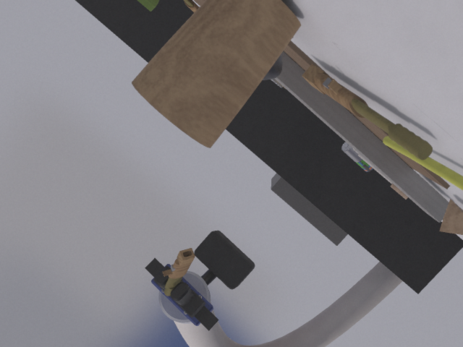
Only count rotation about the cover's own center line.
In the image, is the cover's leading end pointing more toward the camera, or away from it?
toward
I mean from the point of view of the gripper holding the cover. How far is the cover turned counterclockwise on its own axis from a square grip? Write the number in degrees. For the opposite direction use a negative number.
+25.8
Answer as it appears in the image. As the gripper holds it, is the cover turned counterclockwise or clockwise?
clockwise
